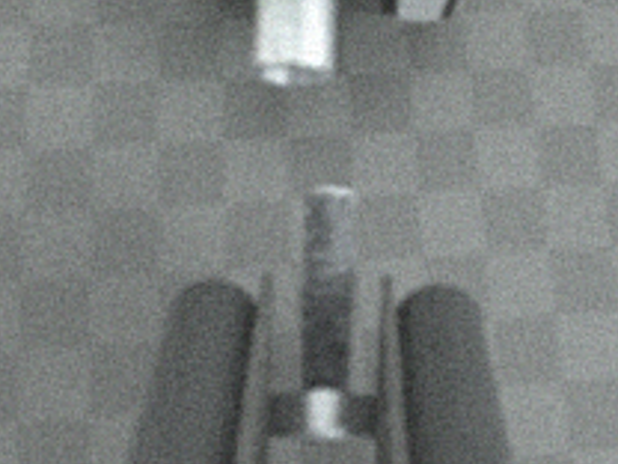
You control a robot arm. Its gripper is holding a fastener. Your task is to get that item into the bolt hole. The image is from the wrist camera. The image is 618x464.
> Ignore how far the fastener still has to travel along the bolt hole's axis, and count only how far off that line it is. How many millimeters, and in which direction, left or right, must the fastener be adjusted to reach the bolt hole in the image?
4.8 mm, left
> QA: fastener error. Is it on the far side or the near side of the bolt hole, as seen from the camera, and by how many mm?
Near side, 5.2 mm
